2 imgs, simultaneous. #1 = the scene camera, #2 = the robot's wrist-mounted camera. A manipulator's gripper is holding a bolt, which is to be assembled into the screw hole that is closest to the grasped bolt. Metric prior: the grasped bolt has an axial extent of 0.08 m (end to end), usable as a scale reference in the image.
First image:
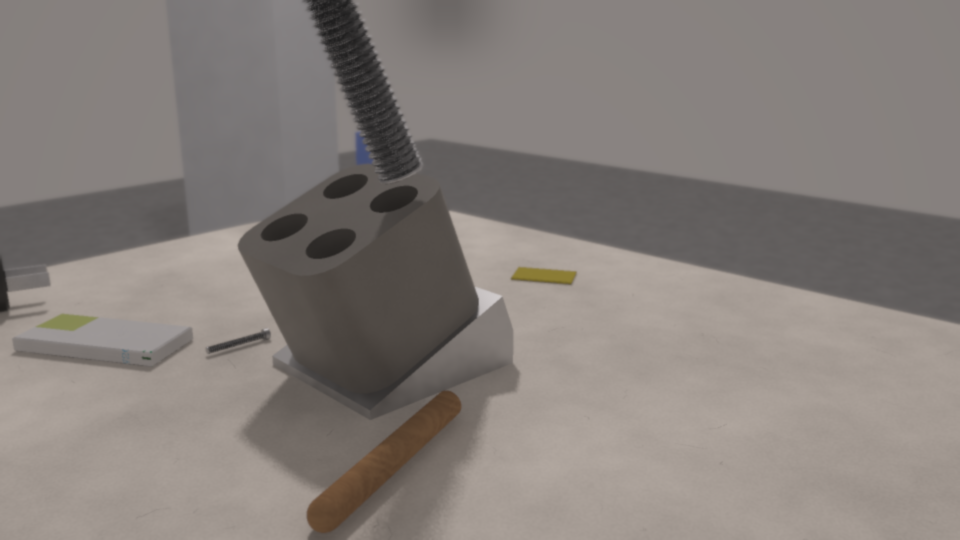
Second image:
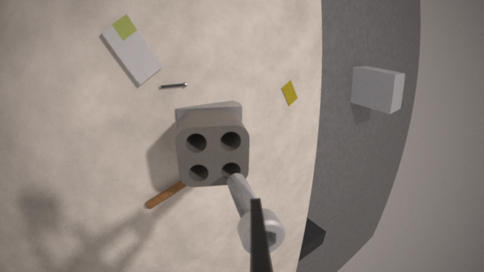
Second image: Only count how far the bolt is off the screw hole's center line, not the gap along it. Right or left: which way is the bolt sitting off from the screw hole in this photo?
right
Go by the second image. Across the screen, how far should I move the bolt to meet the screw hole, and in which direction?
1.9 mm to the left
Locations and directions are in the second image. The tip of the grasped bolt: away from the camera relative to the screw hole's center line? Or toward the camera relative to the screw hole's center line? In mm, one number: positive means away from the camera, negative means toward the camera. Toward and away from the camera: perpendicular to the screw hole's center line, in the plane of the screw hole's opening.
+5.7
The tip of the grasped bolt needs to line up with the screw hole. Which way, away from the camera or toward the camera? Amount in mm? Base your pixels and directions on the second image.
Toward, 5.7 mm
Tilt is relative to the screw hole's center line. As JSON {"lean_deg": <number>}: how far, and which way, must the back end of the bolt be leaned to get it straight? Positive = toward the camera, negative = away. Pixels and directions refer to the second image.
{"lean_deg": -8}
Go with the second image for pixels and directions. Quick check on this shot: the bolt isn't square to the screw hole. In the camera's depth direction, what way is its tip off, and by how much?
Away from the camera, 8°
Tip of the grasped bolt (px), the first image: (401, 174)
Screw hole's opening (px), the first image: (393, 198)
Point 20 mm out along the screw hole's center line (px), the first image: (373, 146)
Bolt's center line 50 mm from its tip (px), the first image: (340, 26)
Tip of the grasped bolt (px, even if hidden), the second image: (236, 181)
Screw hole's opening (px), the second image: (230, 171)
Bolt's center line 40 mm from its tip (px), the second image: (247, 204)
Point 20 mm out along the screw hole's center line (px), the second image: (234, 183)
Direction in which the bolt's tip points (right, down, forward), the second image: [-0.22, -0.22, 0.95]
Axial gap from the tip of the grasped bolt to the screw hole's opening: 8.7 mm
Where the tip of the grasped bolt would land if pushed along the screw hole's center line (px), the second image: (234, 175)
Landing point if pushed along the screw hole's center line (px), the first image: (410, 196)
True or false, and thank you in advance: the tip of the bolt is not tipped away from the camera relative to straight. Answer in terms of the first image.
True
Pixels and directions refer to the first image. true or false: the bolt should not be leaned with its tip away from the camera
false
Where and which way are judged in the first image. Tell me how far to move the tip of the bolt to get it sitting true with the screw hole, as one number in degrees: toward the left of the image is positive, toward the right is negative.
2°
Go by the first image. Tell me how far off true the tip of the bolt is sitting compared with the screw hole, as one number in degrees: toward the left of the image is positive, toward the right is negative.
-2°
